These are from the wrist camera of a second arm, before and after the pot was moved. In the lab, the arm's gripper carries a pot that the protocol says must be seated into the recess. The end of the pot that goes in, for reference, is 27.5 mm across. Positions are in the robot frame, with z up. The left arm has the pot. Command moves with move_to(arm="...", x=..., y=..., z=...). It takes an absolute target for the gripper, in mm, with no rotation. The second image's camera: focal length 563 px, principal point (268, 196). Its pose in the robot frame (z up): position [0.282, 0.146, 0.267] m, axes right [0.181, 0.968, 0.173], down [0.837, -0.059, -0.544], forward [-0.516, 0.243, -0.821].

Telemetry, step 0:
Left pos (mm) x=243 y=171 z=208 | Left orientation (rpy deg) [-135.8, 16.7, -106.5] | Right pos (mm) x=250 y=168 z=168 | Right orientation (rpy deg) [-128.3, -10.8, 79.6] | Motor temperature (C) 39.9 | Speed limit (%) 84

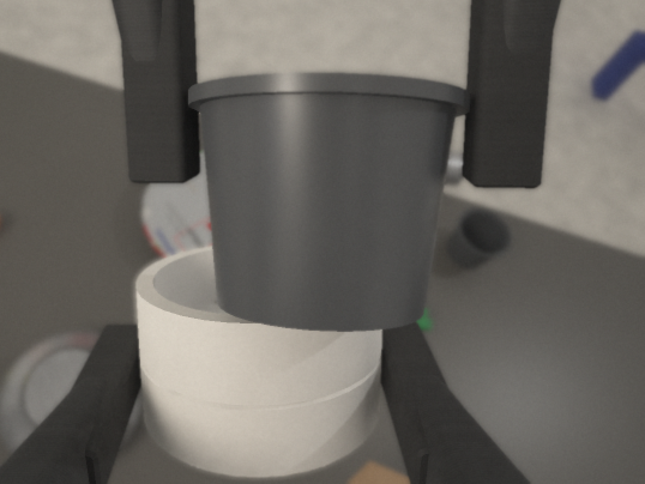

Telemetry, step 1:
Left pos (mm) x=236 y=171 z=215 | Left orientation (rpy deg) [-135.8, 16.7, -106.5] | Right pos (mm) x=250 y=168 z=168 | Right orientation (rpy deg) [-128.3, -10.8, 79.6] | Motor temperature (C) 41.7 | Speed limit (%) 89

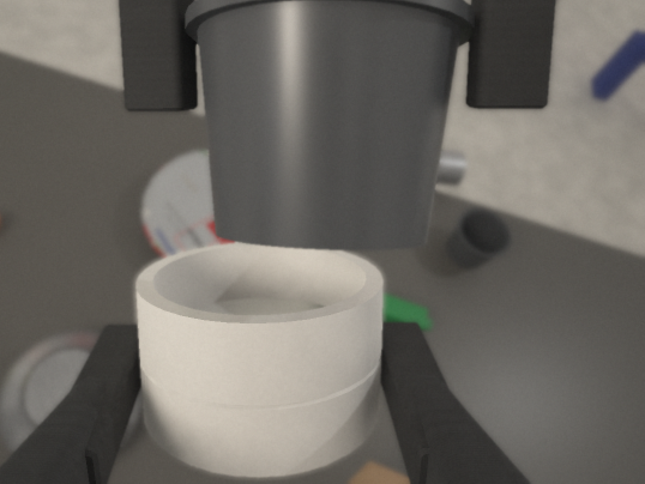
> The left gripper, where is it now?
x=236 y=171 z=215
